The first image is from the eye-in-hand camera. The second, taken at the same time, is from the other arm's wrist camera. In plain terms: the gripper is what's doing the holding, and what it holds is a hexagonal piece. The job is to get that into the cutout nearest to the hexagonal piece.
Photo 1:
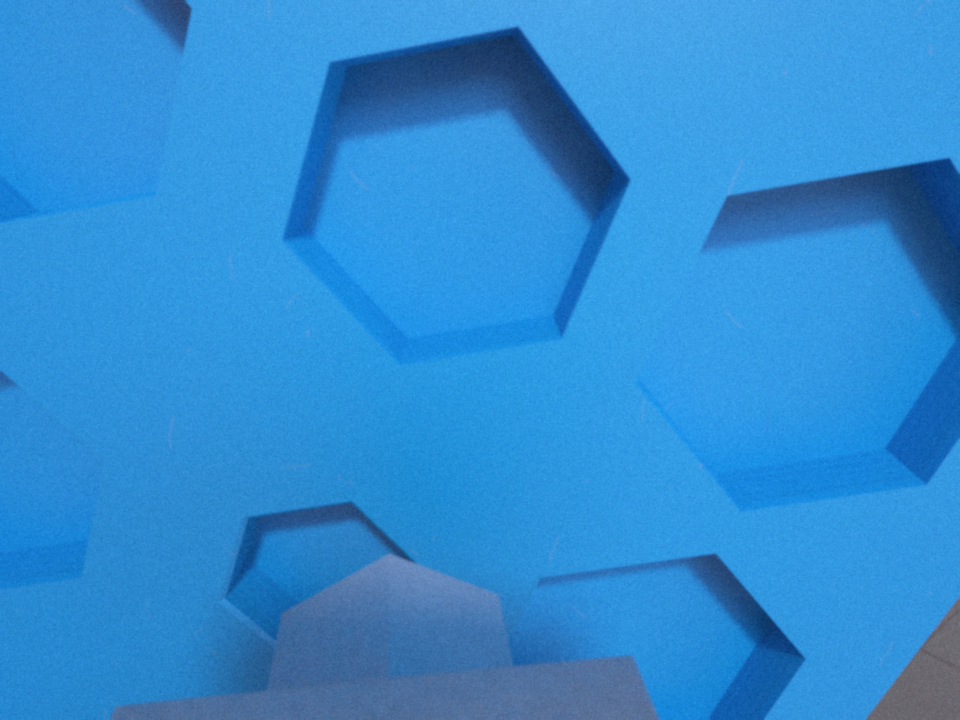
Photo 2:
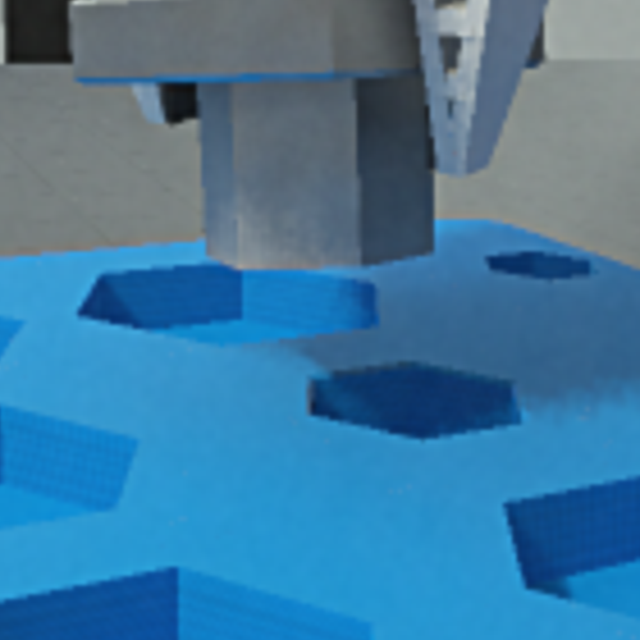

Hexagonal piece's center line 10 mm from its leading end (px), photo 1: (395, 706)
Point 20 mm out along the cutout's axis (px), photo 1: (293, 673)
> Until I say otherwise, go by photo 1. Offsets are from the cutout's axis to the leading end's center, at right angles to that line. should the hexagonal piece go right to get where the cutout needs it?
no
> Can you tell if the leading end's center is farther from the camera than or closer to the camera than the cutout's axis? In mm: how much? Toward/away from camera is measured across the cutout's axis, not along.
Closer, 9 mm
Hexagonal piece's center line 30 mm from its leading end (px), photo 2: (311, 58)
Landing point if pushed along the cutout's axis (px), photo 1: (408, 562)
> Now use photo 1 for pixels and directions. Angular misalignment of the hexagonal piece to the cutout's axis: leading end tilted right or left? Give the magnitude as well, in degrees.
Left, 7°
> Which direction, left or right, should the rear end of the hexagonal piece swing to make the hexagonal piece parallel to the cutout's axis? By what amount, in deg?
Left, 7°
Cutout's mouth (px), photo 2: (415, 397)
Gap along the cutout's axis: 21 mm
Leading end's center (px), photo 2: (318, 254)
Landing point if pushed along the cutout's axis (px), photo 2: (314, 381)
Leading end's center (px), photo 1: (395, 650)
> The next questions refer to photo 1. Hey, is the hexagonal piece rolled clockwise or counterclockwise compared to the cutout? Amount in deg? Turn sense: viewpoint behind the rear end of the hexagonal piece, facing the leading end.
Counterclockwise, 20°
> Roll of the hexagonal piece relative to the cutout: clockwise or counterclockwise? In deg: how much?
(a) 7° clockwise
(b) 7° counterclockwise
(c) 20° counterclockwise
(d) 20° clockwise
c
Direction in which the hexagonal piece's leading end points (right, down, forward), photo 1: [-0.12, -0.39, 0.91]
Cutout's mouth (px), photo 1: (321, 587)
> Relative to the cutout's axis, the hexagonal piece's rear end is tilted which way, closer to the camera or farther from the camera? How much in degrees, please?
0°
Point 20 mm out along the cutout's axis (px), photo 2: (422, 273)
